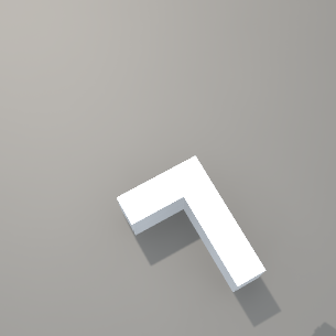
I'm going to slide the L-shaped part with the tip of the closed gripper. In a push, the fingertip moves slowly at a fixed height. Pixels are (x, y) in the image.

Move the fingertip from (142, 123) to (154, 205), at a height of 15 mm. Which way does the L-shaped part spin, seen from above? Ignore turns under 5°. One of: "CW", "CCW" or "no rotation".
CCW
